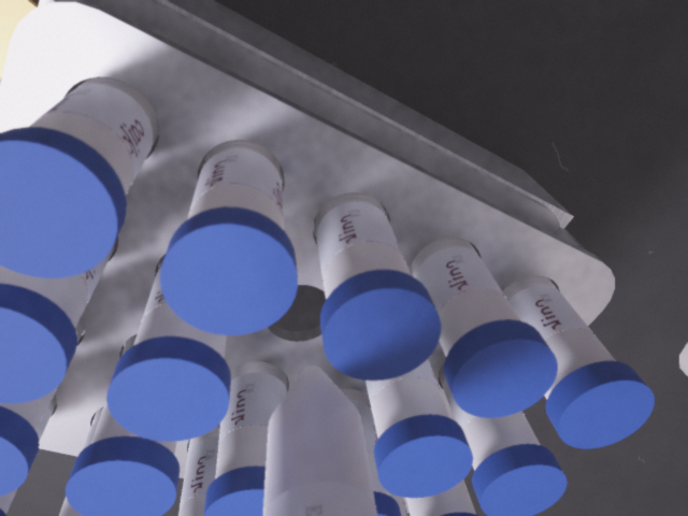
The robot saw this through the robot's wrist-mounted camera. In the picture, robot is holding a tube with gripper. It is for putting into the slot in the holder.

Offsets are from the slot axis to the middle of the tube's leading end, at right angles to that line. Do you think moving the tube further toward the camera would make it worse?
Yes
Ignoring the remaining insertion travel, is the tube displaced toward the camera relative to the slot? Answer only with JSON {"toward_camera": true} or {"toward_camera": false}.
{"toward_camera": true}
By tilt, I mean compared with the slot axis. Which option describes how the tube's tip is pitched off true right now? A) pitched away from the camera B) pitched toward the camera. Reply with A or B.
A
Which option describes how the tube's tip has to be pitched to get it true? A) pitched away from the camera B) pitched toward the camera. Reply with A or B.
B
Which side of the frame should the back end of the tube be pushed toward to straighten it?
Right
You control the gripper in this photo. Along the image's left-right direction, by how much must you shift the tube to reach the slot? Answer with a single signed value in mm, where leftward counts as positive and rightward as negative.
+1.9 mm
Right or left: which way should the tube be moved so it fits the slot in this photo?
left
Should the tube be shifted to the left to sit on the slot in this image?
Yes
